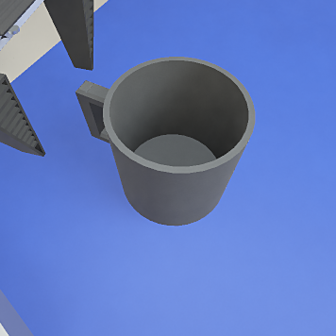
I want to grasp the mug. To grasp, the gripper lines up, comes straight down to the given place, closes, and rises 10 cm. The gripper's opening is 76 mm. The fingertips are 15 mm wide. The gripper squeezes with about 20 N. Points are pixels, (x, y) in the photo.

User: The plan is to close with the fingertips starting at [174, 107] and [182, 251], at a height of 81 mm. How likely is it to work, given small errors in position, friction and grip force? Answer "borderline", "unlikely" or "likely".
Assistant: borderline
